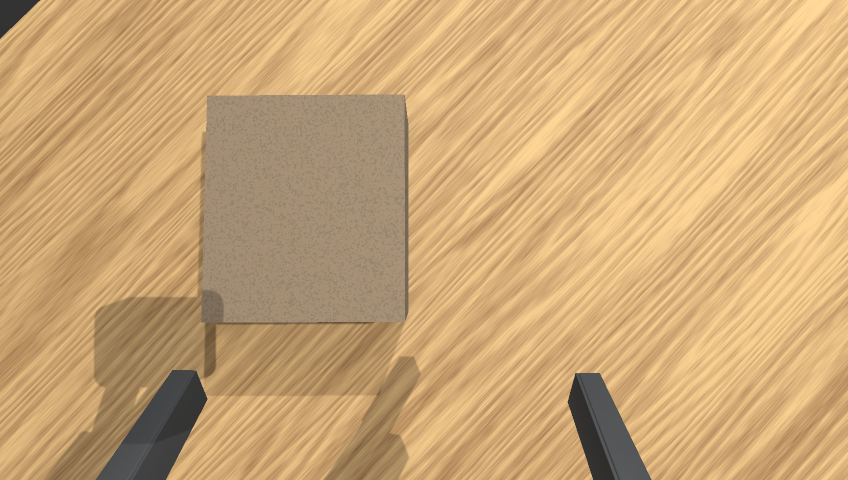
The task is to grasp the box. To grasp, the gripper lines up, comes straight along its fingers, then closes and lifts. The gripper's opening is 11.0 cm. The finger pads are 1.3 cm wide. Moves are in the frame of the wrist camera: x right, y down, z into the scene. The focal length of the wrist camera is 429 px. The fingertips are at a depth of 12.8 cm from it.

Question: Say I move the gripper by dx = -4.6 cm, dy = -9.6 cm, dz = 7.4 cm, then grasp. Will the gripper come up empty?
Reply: No

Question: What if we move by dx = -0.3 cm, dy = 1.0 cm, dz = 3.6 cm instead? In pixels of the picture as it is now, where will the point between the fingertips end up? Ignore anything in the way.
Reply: (387, 379)

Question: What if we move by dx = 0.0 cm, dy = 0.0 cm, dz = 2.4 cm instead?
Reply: (392, 362)

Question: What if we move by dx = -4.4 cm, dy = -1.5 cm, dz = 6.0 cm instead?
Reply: (297, 306)

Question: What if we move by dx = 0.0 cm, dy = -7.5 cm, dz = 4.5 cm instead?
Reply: (396, 162)

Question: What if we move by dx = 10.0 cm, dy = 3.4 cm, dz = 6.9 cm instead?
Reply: (618, 409)

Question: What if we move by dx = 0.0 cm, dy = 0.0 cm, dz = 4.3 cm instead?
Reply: (395, 349)

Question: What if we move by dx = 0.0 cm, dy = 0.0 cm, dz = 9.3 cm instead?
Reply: (402, 324)
